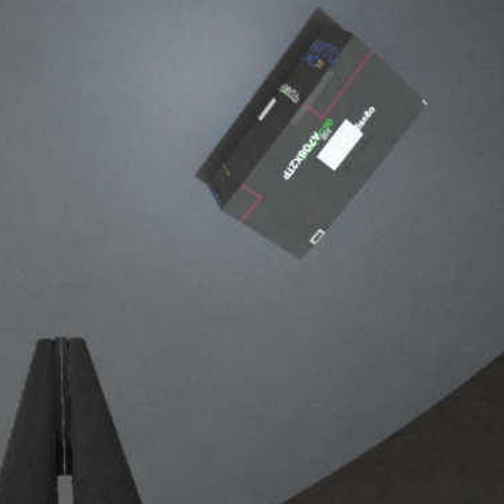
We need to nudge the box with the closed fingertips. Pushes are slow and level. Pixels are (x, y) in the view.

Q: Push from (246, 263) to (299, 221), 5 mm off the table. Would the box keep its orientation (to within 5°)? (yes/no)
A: no
